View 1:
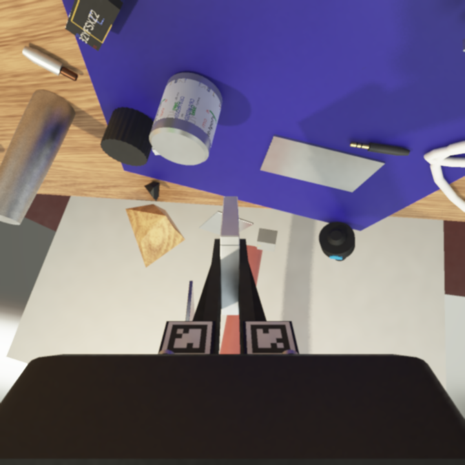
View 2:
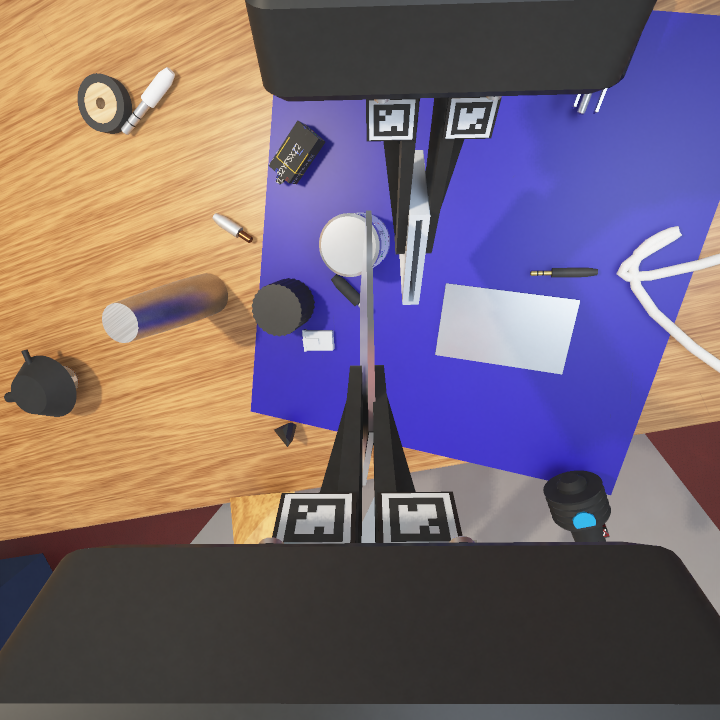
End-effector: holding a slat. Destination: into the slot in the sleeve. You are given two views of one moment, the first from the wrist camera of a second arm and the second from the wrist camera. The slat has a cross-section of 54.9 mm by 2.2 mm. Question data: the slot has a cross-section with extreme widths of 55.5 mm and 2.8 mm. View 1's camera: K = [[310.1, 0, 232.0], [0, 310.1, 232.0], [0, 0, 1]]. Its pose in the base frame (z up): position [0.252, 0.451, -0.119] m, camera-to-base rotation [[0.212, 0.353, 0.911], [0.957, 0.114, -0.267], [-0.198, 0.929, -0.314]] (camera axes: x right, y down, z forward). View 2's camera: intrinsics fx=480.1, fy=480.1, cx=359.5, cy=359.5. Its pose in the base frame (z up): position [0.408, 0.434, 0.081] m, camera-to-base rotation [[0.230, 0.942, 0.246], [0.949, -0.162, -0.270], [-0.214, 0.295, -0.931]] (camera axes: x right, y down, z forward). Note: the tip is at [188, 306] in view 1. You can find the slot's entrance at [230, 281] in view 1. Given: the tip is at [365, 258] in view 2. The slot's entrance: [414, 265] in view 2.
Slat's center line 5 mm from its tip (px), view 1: [189, 314]
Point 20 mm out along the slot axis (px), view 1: [230, 309]
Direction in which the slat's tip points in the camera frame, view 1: [0.00, -0.92, -0.39]
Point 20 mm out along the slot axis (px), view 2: [417, 298]
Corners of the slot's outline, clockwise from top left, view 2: [416, 220], [422, 220], [413, 301], [408, 301]
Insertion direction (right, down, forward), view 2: [0.00, -0.86, 0.51]
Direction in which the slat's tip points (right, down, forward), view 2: [0.00, -0.86, 0.51]
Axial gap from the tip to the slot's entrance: 7.8 mm
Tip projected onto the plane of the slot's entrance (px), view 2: [364, 245]
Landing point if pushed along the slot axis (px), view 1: [187, 294]
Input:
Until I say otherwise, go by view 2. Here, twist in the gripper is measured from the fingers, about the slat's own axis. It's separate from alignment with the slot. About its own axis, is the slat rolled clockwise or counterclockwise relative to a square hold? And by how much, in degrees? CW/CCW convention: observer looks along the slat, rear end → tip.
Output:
4° clockwise
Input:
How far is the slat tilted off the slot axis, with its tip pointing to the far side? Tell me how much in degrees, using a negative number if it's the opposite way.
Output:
0
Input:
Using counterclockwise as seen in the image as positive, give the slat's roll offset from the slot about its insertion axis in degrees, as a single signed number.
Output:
-4
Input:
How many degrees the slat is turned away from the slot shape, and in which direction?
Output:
4° clockwise
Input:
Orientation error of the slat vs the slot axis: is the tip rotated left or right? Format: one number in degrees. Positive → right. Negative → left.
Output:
0
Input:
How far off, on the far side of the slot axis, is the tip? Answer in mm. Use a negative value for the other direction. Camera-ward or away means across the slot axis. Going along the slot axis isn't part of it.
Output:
-14.8
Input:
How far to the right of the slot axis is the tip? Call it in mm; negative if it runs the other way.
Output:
-22.4
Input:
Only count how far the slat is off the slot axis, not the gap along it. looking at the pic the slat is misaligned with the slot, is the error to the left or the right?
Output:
to the left
